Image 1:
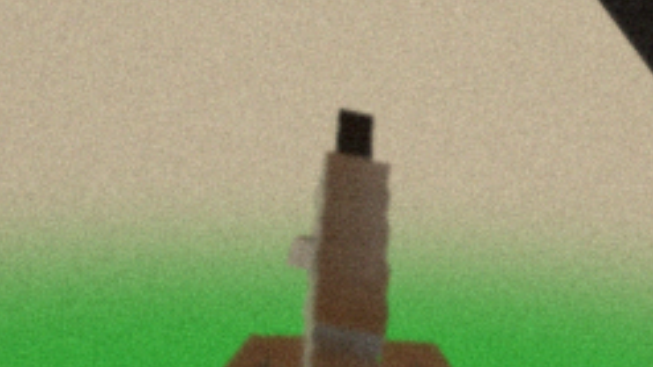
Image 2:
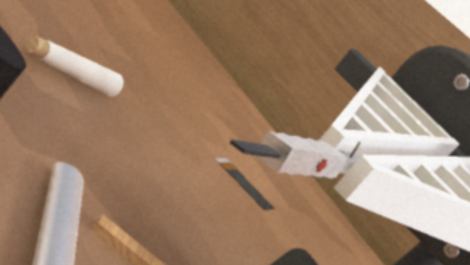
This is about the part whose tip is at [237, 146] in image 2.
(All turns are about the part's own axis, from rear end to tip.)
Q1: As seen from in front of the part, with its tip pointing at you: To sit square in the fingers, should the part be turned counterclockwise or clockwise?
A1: clockwise
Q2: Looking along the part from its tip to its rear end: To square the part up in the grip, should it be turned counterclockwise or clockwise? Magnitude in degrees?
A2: 11 degrees clockwise
